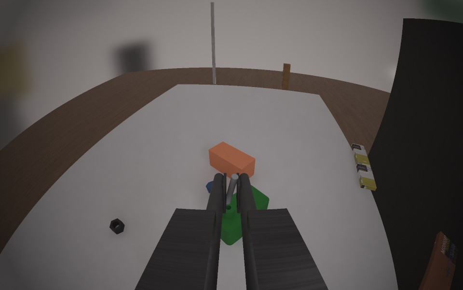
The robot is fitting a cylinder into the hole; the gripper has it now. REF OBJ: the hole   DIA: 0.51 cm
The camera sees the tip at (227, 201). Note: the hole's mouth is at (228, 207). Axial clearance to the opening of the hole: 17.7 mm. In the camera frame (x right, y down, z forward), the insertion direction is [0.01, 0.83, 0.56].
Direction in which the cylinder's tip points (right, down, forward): [-0.17, 0.74, 0.65]
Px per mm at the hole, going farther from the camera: 0.9
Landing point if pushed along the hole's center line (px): (227, 213)
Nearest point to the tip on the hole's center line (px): (228, 195)
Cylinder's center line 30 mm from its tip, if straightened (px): (226, 176)
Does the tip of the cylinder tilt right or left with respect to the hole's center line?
Left
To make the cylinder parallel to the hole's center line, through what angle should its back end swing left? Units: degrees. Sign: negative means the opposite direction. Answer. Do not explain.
10
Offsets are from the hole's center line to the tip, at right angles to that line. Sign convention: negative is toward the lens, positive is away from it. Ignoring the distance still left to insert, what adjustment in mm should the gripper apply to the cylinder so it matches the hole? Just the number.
7.1
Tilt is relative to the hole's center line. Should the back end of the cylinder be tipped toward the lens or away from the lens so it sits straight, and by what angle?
Away from the lens, 7°
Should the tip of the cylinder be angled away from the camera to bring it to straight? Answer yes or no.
no
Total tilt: 12 degrees
